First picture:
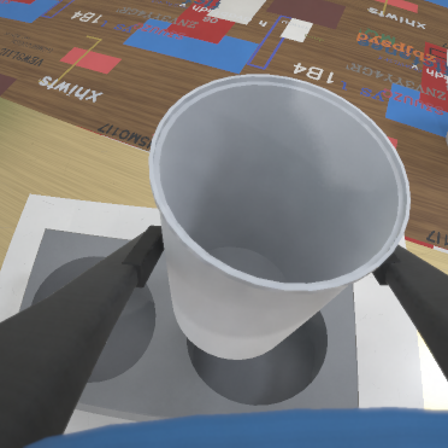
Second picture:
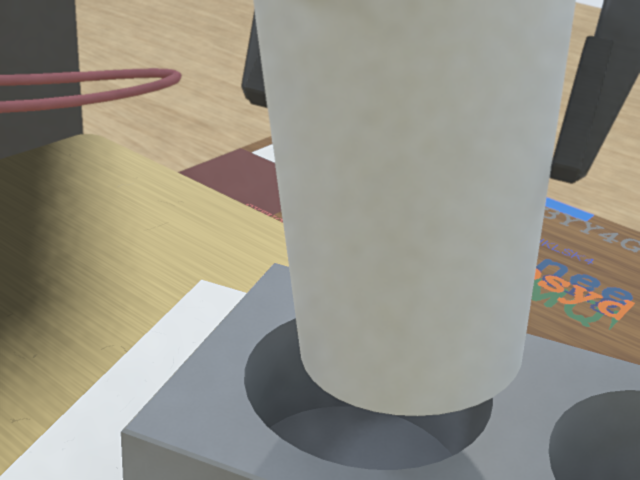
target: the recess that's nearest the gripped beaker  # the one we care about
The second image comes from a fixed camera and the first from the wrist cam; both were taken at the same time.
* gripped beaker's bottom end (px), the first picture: (234, 300)
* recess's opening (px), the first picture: (257, 336)
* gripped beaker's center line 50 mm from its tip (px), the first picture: (254, 247)
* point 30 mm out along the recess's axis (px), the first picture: (261, 315)
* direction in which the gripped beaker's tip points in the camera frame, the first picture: [-0.22, 0.63, 0.75]
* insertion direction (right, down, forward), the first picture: [-0.09, 0.64, 0.76]
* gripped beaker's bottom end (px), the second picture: (410, 346)
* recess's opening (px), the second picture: (368, 379)
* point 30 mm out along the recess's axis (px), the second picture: (380, 285)
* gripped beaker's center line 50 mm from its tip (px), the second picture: (411, 153)
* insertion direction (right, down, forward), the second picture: [-0.08, 0.87, 0.49]
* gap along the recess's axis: 21.5 mm
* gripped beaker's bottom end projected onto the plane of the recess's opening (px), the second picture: (399, 413)
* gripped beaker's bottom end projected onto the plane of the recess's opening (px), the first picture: (234, 316)
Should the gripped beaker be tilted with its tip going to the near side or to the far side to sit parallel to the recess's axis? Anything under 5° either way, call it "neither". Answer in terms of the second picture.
neither
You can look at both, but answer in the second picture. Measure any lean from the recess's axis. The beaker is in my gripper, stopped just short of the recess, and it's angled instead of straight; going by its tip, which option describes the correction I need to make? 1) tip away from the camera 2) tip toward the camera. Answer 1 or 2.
1
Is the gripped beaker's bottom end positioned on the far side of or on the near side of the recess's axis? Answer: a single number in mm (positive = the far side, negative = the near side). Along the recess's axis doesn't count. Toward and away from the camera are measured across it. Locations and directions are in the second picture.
-11.7
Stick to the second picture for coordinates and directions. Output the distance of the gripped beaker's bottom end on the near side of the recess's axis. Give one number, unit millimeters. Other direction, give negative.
11.7
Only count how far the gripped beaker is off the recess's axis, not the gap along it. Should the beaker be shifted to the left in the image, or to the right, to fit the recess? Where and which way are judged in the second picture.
It should be shifted to the left.
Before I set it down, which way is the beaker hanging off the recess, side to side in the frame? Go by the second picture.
Right
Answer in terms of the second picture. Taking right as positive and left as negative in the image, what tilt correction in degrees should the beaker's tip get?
-7°
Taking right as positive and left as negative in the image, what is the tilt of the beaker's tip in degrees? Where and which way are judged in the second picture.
7°
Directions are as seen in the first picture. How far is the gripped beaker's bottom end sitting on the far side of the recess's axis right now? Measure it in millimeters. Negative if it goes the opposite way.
9.0
